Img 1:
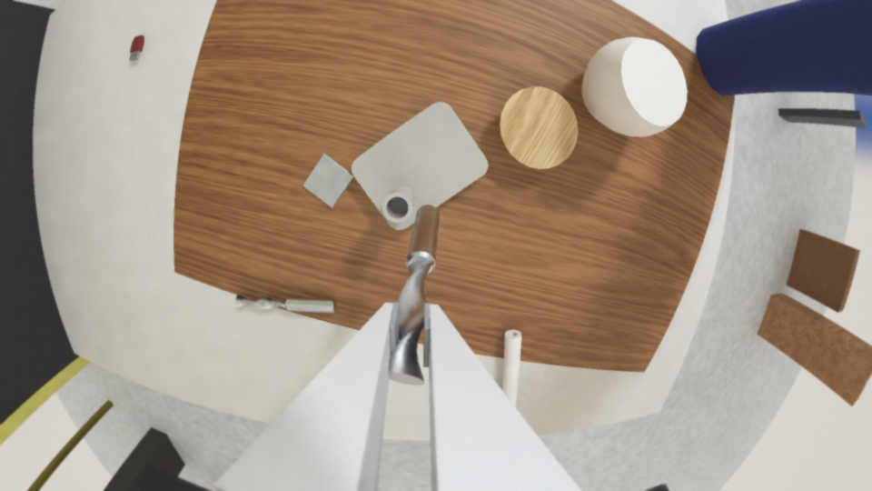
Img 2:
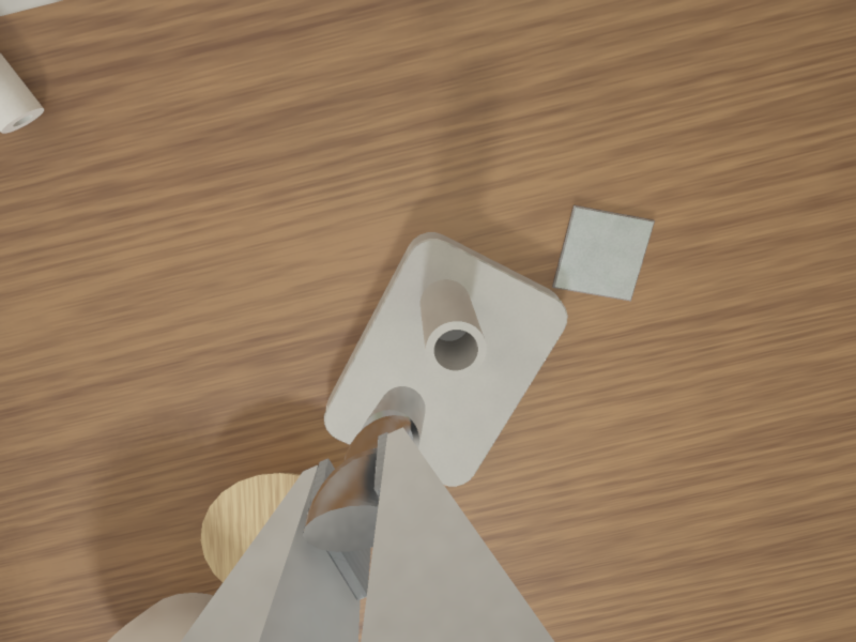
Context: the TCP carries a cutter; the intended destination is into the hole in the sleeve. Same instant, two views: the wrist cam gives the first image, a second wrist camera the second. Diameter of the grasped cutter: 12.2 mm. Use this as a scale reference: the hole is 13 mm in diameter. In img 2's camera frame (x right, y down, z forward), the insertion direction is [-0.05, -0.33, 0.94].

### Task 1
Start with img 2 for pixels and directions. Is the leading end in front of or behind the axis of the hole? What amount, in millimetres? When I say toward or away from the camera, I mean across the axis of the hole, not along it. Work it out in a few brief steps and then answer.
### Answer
Leading end at (402, 408), hole at (456, 350)
Gap along the axis ≈ 20.8 mm
Pushed straight in, it lands at (401, 376)
Its miss has a component of 19.4 px away from the viewer
Scale that way ≈ 3.15 px/mm
Offset = 19.4 / 3.15 = 6.2 mm
Answer: Behind, 6.2 mm
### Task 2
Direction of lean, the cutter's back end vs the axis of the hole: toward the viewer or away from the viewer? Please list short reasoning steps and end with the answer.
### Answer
If it were straight, the cutter would be seen about 27° from end-on
It's seen about 9° from end-on
Its back end leans 27 - 9 = 18° toward the viewer, so its leading end points away from the viewer
Answer: Toward
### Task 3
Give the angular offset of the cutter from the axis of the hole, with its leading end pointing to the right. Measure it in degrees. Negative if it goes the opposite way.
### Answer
+2
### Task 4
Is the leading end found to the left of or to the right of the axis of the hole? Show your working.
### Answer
Leading end at (402, 408), hole at (456, 350)
Gap along the axis ≈ 20.8 mm
Pushed straight in, it lands at (401, 376)
Its miss has a component of 57.0 px to the left
Scale that way ≈ 3.41 px/mm
Offset = 57.0 / 3.41 = 16.7 mm
Answer: Left
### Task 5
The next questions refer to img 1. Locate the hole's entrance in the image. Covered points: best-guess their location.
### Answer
(397, 207)
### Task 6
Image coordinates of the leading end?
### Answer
(428, 214)
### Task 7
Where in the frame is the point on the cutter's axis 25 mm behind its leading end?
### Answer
(424, 240)
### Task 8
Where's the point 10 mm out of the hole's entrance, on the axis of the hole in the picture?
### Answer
(395, 210)
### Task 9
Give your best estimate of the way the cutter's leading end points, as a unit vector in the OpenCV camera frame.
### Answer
[0.05, -0.56, 0.83]
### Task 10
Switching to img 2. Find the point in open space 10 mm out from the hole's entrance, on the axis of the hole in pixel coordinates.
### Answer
(459, 363)
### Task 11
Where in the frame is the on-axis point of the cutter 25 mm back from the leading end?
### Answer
(395, 424)
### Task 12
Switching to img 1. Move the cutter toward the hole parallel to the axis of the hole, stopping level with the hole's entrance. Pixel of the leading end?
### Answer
(427, 207)
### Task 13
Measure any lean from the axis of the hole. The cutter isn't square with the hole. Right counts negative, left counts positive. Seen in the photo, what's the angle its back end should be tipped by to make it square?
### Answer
-5°
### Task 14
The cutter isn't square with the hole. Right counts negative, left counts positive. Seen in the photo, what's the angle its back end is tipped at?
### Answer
5°
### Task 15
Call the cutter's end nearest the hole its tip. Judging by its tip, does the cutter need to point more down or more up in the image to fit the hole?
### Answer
down
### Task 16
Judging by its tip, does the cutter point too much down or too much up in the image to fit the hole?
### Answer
up
